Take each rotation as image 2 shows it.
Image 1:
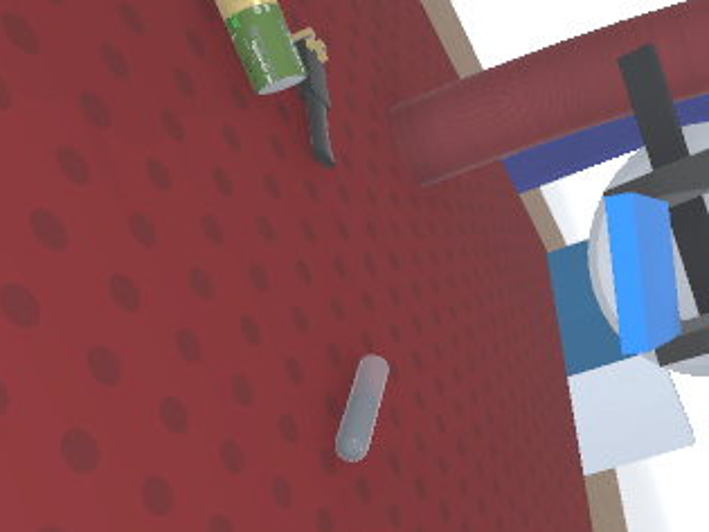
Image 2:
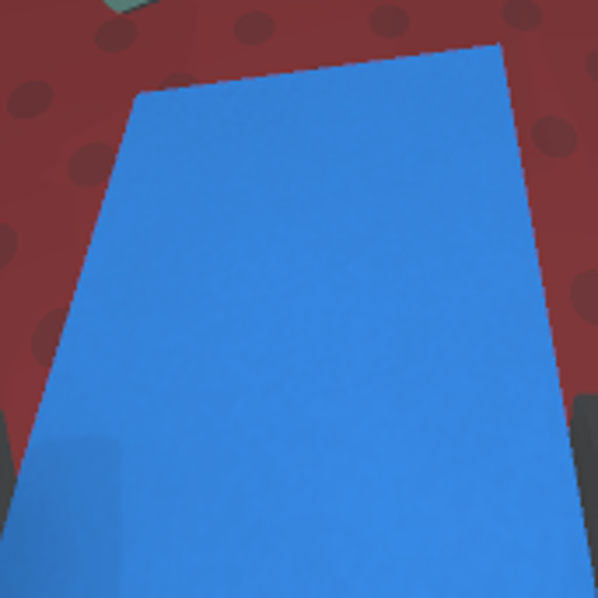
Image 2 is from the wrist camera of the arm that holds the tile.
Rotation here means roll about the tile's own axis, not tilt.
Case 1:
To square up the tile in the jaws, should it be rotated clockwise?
Yes

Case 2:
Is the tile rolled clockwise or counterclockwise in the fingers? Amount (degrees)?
12° counterclockwise
